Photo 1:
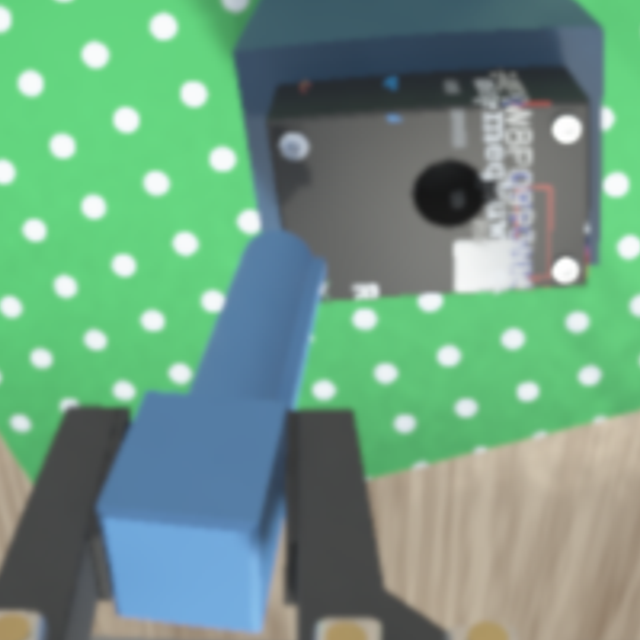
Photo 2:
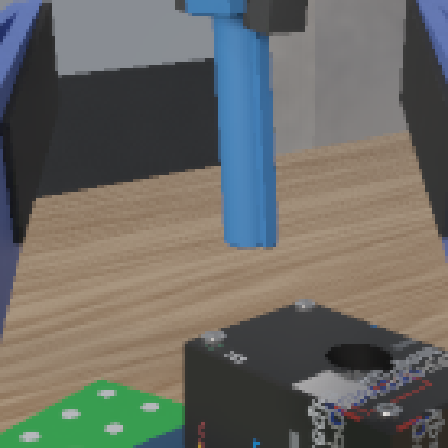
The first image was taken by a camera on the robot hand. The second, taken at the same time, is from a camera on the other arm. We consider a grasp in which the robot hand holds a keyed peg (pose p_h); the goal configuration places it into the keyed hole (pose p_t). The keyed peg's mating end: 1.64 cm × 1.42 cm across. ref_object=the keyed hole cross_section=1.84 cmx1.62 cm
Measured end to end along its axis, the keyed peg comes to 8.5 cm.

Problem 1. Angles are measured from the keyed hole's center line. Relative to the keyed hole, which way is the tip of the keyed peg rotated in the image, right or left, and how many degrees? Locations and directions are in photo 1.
Right, 4 degrees
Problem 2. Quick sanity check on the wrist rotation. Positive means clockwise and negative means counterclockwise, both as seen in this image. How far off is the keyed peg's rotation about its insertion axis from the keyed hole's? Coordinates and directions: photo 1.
8°
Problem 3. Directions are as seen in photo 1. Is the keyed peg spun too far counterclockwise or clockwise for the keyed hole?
Clockwise
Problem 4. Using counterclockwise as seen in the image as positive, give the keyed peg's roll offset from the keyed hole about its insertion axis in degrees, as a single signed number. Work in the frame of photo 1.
-8
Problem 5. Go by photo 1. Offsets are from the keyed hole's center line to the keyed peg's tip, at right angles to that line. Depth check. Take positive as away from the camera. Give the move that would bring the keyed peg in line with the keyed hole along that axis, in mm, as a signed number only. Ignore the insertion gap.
-6
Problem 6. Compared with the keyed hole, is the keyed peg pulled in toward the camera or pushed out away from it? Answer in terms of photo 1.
Pushed out
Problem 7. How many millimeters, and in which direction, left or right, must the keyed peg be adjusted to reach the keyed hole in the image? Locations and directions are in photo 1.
35 mm, right
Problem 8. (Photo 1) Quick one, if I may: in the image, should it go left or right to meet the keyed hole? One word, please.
right
